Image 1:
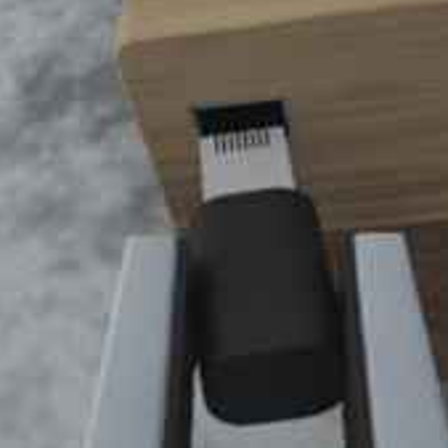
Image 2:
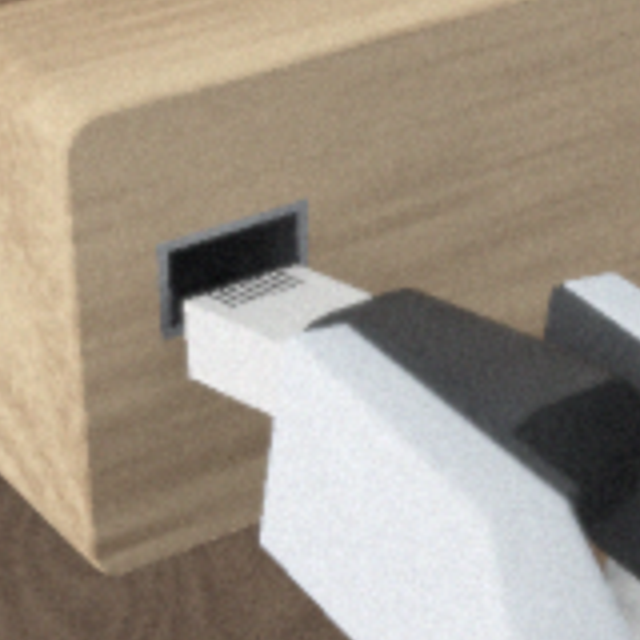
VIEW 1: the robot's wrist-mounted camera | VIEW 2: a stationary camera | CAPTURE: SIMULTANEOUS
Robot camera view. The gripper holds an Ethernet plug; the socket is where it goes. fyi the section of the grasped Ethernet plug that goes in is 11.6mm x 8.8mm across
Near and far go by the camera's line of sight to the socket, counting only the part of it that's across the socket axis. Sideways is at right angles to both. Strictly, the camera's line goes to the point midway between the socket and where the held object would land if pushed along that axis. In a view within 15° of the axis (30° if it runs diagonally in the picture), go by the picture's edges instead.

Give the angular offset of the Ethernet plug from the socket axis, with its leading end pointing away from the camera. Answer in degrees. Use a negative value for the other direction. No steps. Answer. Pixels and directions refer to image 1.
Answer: +9
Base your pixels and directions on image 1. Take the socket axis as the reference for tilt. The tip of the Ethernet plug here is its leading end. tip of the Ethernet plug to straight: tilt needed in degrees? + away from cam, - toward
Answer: -9°
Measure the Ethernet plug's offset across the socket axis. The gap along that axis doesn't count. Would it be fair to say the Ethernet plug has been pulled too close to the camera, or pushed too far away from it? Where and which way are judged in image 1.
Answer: pushed
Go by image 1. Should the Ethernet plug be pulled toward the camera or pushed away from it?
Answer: pulled
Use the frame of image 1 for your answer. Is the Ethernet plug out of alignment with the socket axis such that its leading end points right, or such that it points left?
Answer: Left
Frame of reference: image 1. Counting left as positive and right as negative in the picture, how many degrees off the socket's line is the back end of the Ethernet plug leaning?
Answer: -5°
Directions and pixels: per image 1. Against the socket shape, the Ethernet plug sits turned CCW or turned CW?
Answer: CW
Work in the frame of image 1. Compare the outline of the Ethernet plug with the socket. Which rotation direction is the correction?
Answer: Counterclockwise
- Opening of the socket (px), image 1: (242, 122)
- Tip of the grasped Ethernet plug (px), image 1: (243, 149)
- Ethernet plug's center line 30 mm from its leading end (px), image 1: (266, 317)
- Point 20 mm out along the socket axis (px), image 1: (240, 241)
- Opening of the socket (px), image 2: (234, 269)
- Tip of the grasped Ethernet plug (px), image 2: (242, 319)
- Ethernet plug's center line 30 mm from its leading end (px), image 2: (488, 426)
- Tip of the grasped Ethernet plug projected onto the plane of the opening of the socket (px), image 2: (231, 310)
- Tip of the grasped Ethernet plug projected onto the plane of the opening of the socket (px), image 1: (243, 140)
